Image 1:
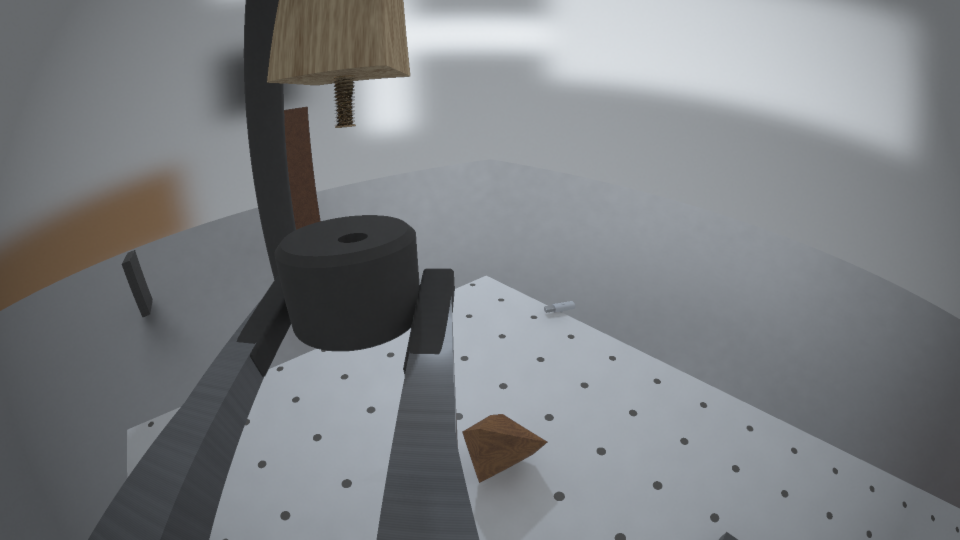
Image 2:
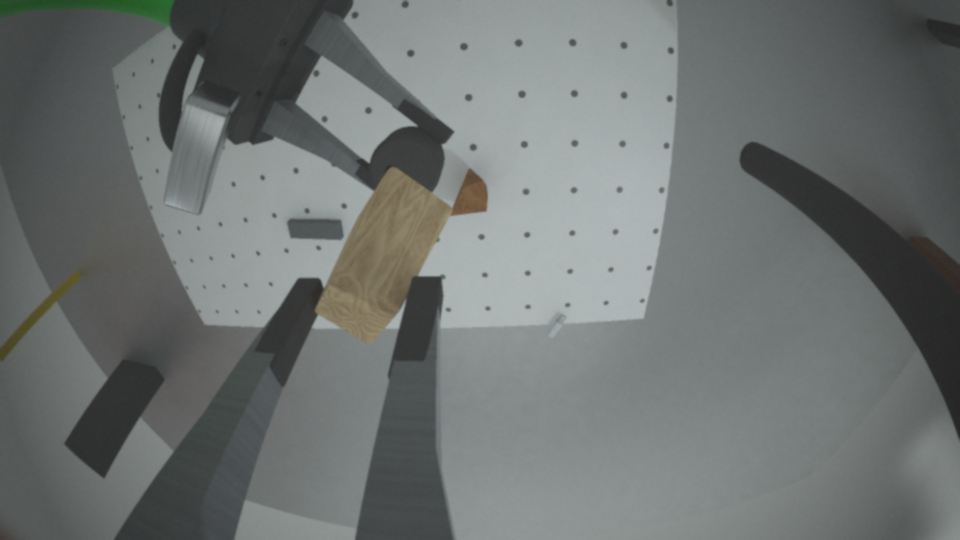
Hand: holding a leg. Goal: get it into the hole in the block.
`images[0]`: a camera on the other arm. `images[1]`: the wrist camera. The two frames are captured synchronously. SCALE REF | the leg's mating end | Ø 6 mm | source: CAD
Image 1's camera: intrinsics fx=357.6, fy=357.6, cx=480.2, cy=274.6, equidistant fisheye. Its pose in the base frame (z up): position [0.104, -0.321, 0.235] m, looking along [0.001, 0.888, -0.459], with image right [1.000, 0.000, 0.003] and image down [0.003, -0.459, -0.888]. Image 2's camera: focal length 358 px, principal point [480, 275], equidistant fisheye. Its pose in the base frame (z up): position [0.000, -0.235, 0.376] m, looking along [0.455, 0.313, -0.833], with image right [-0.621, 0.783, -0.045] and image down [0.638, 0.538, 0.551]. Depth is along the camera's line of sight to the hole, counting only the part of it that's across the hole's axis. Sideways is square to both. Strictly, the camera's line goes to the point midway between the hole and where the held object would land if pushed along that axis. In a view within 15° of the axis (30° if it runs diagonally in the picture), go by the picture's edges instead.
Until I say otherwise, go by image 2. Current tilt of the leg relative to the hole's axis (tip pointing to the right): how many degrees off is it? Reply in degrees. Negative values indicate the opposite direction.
2
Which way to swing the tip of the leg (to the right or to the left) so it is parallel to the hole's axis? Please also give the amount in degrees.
2° left
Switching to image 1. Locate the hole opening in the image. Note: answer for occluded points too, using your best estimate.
[352, 237]
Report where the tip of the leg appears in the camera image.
[345, 127]
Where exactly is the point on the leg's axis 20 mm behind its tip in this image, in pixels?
[344, 54]
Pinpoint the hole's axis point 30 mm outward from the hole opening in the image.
[342, 111]
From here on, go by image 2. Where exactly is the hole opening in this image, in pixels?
[391, 172]
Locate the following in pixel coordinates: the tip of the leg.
[410, 201]
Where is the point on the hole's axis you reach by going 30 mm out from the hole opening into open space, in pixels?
[376, 195]
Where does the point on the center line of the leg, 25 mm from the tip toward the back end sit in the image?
[396, 227]
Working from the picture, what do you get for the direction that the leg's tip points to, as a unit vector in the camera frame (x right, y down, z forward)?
[0.04, -0.57, 0.82]
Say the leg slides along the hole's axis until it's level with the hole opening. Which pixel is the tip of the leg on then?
[419, 180]
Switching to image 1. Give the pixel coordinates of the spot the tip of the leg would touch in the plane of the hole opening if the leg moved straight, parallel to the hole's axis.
[353, 222]
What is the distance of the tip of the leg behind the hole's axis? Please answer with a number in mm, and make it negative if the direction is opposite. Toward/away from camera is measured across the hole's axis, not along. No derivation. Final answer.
15
